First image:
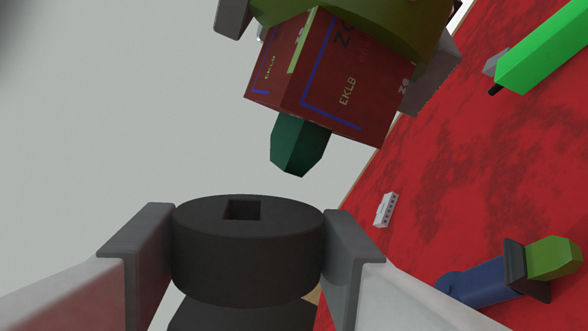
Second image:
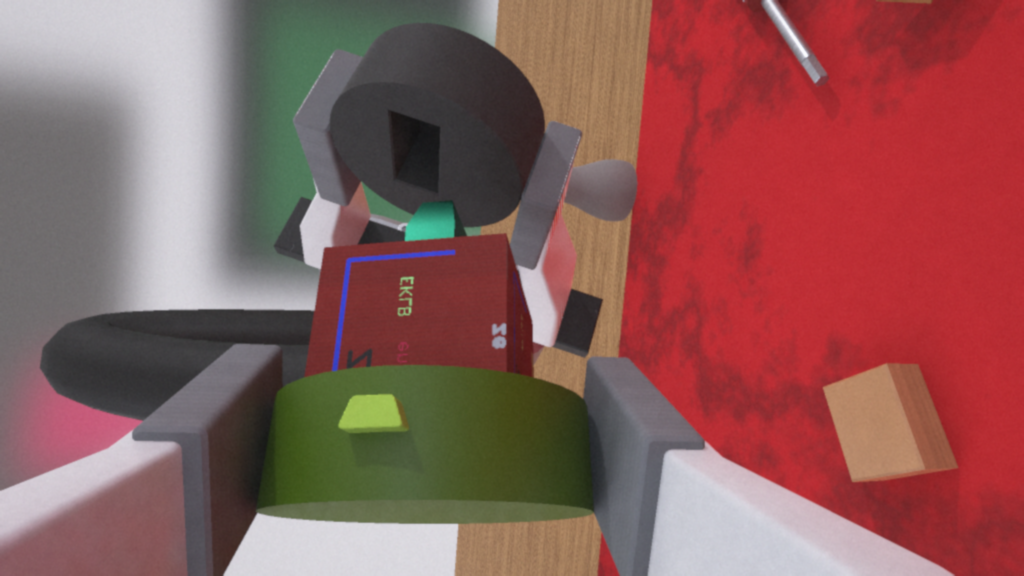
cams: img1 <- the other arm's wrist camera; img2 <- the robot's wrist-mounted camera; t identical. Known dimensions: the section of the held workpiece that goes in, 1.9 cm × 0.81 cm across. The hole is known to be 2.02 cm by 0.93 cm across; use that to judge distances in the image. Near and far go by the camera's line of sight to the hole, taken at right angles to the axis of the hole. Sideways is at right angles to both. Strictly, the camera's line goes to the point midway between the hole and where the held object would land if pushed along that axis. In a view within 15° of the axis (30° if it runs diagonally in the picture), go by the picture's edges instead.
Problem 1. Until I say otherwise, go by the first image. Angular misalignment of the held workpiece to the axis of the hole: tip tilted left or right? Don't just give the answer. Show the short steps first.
Tip at [284, 168]
30 mm back along its center line: [327, 62]
If it were straight, that would be at [292, 54]
The difference has a component of 34.9 px right
At about 3.82 px/mm, that's 34.9 / 3.82 = 9.1 mm
Its rear end leans asin(9.1 / 30) = 18° that way, so its tip points left
Final answer: left
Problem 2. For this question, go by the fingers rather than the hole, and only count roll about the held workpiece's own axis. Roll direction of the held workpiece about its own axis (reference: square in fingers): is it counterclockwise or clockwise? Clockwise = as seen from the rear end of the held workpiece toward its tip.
counterclockwise
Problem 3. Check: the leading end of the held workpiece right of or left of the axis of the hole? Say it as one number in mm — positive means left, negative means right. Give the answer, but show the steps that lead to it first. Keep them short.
Tip at [284, 168], hole at [244, 208]
Gap along the axis ≈ 11.4 mm
Pushed straight in, it lands at [282, 209]
Its miss has a component of 38.0 px right
Scale that way ≈ 3.67 px/mm
Offset = 38.0 / 3.67 = 10.4 mm
Final answer: -10.4
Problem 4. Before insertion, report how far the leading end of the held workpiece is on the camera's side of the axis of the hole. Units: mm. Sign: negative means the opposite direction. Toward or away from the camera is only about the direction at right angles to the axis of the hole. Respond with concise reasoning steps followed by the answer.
The first image: tip at [284, 168], hole at [244, 208]
The second image: tip at [446, 220], hole at [415, 156]
Let g be the gap along the axis, d the offset away from the first image's camera, and s the offset to the right in the first image
s ≈ 10.3 mm
In the first image it looks 11.0 mm out along the axis: 0.96 g + 0.27 d - 0.02 s = 11.0
In the second image it looks 7.5 mm out along the axis: 0.82 g - 0.56 d - 0.15 s = 7.5
Solving: g = 11.5 mm, d = 0.7 mm
Final answer: -0.7
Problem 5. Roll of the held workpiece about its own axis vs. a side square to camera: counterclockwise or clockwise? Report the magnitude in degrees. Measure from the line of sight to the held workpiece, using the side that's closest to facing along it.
23° counterclockwise
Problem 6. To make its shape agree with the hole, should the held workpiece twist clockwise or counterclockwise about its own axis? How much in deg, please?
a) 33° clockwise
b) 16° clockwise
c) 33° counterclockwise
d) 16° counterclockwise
b
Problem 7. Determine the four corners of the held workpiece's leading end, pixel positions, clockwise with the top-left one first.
[269, 160], [285, 166], [301, 177], [283, 171]
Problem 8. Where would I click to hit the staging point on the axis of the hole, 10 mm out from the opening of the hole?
[246, 172]
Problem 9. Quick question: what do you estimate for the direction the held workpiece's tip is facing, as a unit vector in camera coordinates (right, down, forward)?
[-0.37, 0.92, 0.10]
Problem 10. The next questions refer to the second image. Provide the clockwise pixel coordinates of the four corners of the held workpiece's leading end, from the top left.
[422, 202], [452, 200], [467, 236], [440, 238]
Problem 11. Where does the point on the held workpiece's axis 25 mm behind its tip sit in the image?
[439, 350]
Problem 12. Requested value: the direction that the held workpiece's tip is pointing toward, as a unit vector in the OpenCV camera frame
[-0.01, -0.91, 0.42]
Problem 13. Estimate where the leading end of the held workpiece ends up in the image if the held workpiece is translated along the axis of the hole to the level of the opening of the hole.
[466, 173]
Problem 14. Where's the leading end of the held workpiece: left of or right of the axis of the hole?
right
